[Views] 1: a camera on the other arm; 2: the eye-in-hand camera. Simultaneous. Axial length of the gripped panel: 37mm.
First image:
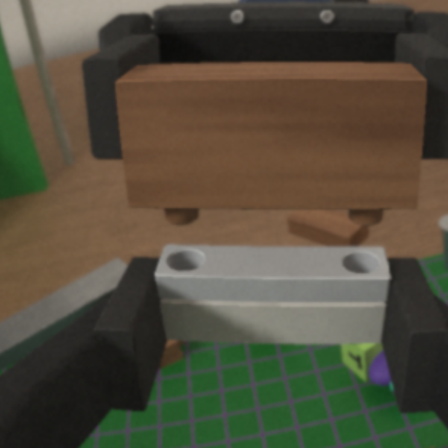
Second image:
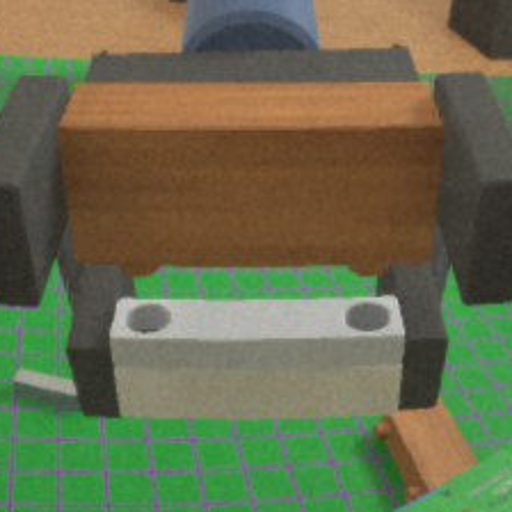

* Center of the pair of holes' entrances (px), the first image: (272, 261)
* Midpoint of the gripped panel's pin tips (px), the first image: (273, 219)
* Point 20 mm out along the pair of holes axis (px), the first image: (271, 193)
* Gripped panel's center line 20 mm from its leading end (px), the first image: (271, 142)
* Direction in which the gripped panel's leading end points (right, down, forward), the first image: [0.01, 0.93, 0.38]
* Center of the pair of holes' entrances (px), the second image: (256, 318)
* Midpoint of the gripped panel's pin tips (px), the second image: (253, 267)
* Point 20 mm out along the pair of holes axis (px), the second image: (254, 238)
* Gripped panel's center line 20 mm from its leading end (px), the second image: (252, 185)
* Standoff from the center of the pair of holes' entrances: 0.0128 m
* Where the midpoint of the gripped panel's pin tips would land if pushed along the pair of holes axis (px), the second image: (255, 318)
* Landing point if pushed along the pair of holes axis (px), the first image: (274, 261)

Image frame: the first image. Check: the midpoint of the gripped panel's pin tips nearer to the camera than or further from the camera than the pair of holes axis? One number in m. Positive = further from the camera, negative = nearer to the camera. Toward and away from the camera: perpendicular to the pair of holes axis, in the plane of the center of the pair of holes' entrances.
-0.0003

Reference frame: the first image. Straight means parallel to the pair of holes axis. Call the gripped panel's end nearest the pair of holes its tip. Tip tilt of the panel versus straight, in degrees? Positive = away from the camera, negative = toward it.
-5°

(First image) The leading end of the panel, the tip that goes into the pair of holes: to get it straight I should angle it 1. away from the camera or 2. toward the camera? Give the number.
1

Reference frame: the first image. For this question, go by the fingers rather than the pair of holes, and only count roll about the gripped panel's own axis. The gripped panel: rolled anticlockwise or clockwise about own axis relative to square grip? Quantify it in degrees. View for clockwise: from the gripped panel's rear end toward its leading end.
0°
